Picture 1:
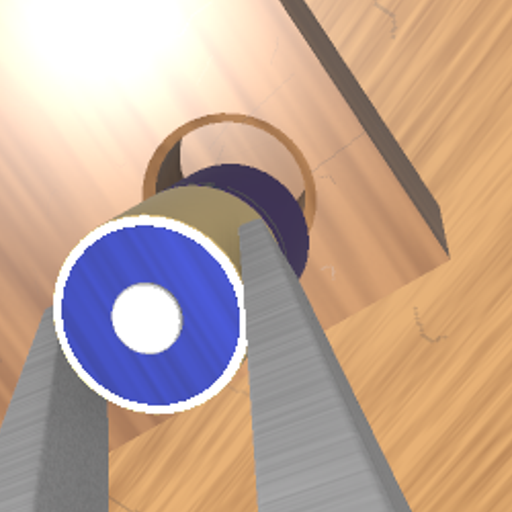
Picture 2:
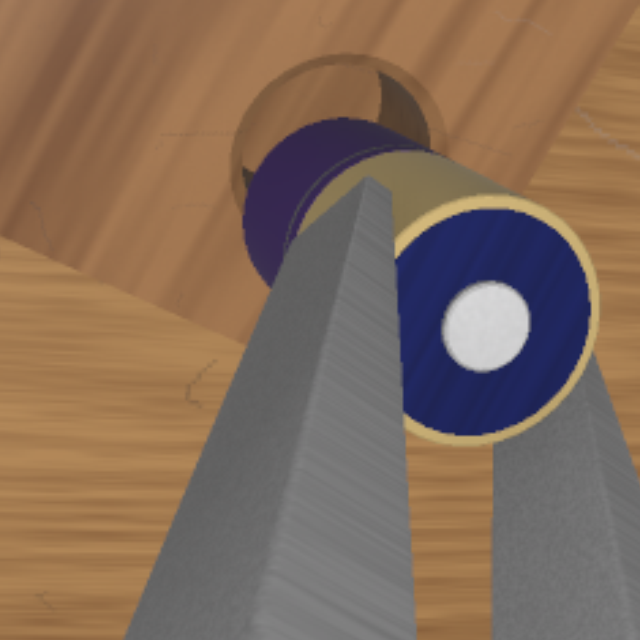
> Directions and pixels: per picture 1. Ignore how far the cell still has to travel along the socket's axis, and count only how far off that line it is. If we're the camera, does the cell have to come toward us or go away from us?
toward us
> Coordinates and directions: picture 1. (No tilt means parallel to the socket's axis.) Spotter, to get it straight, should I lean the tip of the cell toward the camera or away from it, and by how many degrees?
Toward the camera, 4°
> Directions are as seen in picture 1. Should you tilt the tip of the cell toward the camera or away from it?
toward
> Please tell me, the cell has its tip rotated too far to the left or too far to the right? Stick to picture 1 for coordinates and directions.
Too far to the right.
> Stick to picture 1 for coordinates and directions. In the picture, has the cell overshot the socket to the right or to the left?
It has overshot to the right.
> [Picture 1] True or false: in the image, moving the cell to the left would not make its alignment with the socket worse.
True
